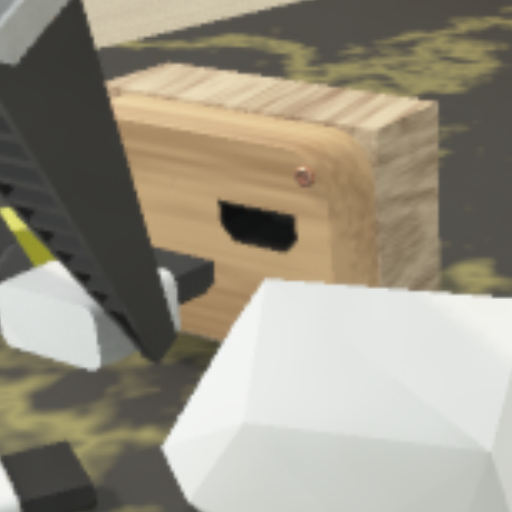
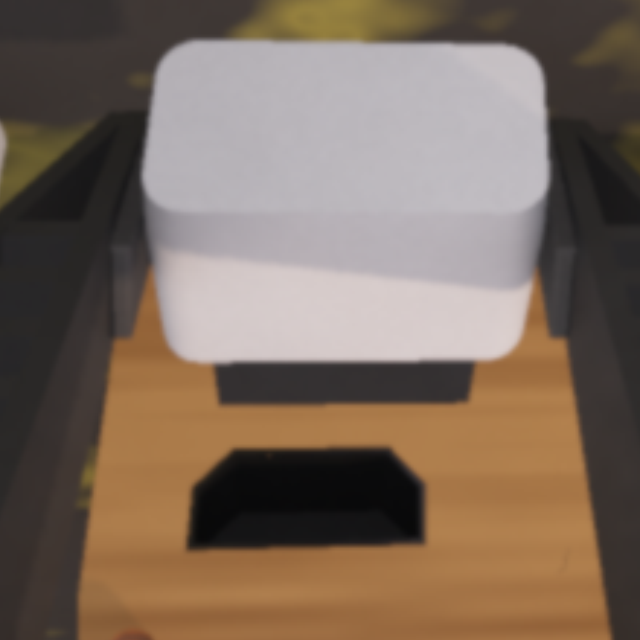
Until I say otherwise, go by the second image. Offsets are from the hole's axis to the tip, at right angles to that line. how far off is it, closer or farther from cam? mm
farther, 2.2 mm
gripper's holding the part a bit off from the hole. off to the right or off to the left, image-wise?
to the right
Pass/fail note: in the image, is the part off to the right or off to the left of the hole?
Off to the right
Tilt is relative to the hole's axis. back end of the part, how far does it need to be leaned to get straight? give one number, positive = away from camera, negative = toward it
+2°
